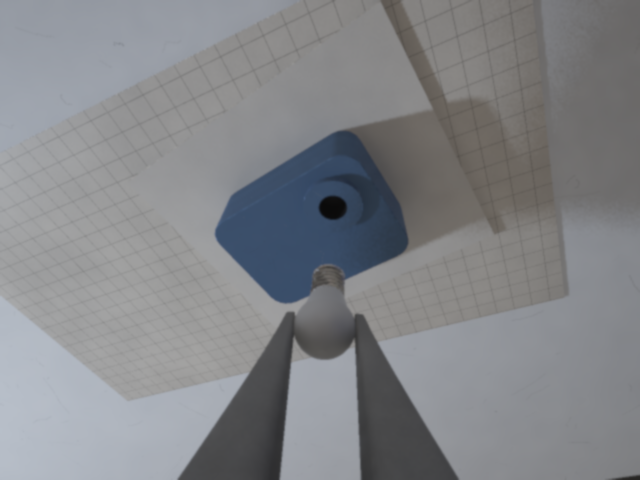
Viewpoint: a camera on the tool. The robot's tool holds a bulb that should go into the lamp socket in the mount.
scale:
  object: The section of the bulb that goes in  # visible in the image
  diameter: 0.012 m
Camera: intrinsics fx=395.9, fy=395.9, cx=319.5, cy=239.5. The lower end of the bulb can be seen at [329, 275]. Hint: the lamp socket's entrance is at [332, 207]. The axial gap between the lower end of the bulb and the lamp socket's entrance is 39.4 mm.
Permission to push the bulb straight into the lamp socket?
No. Shift the bulb 4.9 mm toward the viewer. Then push it straight in.

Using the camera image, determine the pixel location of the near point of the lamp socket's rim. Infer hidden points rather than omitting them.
[333, 195]

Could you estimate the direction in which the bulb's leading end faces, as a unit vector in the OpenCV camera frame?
[0.08, -0.59, 0.81]

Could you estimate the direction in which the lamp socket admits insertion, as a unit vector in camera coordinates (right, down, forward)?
[0.05, -0.59, 0.81]

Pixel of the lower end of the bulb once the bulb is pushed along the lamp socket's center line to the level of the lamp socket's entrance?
[331, 217]

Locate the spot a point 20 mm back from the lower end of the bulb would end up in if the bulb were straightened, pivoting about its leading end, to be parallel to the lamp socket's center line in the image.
[327, 316]
